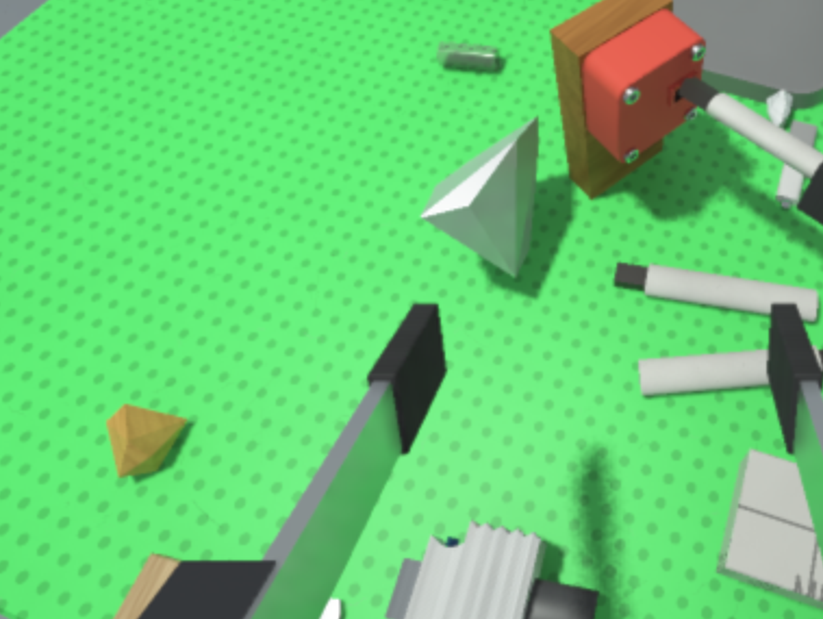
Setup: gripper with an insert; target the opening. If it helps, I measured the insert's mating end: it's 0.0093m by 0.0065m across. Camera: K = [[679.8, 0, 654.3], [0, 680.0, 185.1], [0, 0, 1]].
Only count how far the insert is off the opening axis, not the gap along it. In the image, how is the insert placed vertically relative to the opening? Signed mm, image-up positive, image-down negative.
+2.2 mm
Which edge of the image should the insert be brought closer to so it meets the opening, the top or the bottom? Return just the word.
bottom
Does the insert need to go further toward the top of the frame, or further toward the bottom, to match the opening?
Further toward the bottom
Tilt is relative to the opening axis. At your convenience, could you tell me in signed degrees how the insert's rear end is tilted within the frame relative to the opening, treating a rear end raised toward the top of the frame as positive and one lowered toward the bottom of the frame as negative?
+8°
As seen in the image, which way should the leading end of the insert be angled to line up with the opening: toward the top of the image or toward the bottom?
top
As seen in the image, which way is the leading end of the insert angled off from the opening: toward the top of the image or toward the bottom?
bottom
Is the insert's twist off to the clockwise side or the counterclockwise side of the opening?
clockwise
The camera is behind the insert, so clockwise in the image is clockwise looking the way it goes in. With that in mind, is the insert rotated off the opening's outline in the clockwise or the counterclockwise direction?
It's rotated off in the clockwise direction.
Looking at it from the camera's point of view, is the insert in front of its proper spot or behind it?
front
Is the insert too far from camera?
No
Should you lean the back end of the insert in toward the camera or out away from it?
toward
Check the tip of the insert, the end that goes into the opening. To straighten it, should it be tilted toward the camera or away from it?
Away from it
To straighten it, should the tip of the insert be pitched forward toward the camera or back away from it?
The tip should be pitched back away from the camera.
